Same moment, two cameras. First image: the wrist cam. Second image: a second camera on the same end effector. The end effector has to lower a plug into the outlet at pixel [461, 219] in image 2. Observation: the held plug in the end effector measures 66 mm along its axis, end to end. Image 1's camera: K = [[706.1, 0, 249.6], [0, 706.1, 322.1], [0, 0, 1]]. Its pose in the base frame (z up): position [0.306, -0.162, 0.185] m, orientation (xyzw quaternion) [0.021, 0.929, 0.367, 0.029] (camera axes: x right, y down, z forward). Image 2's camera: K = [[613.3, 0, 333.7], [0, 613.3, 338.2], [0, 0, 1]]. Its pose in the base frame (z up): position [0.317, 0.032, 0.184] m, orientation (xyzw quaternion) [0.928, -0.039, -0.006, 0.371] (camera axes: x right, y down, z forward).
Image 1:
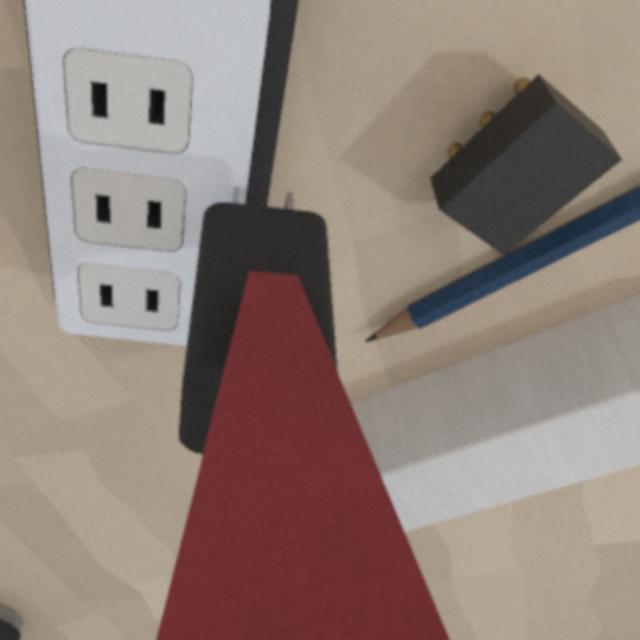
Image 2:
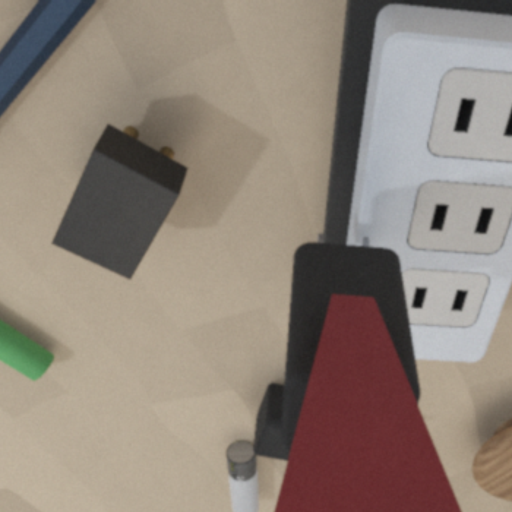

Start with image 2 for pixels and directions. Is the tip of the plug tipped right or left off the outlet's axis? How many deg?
0 deg
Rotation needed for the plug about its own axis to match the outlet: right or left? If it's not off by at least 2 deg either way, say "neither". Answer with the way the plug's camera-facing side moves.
neither
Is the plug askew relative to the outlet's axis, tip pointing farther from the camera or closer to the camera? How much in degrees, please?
2 deg farther
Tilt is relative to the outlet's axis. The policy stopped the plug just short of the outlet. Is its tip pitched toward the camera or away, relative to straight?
Its tip is pitched away from the camera.
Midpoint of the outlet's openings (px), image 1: (128,212)
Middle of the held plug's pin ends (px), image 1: (262,198)
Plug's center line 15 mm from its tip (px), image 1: (260,238)
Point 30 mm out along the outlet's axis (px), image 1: (106,290)
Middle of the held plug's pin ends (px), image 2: (342,243)
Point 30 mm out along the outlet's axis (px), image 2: (482,287)
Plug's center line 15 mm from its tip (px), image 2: (343,274)
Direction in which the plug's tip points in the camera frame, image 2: [-0.01, -0.66, 0.75]
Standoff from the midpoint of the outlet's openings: 1.9 mm
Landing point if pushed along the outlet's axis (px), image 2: (342,240)
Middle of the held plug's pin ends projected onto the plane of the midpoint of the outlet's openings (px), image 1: (262,194)
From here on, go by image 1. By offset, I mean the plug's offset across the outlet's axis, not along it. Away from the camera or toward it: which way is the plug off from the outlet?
toward
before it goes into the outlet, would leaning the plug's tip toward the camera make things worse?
yes
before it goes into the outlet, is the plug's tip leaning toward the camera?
yes
